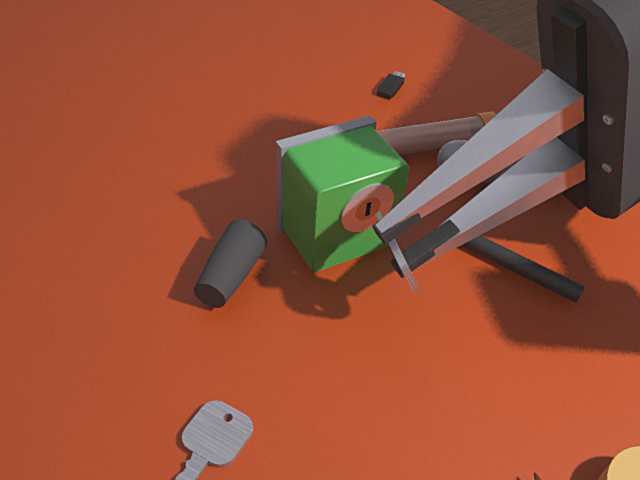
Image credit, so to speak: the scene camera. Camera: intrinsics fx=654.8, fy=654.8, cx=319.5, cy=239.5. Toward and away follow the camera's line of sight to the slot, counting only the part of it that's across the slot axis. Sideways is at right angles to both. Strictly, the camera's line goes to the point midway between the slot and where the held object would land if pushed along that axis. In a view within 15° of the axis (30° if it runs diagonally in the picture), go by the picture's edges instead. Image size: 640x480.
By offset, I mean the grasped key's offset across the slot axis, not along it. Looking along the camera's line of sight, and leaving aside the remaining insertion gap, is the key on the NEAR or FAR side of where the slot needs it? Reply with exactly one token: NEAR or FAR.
NEAR
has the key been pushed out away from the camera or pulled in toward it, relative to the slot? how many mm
pulled in toward the camera, 3.4 mm
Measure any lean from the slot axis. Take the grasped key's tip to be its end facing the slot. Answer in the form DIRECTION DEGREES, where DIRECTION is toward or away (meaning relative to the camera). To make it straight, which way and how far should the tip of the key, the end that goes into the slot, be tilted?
toward 8
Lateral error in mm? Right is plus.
2.4 mm
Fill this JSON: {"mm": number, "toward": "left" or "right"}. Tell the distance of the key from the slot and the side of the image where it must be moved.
{"mm": 2.4, "toward": "left"}
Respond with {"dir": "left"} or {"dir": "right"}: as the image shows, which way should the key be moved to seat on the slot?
{"dir": "left"}
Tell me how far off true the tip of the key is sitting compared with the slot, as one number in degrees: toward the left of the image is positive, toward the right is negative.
-10°
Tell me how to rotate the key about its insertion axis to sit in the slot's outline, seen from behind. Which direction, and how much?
Clockwise, 25 degrees
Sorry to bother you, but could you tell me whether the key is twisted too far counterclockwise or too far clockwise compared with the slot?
Counterclockwise
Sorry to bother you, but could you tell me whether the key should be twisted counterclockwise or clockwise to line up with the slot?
Clockwise
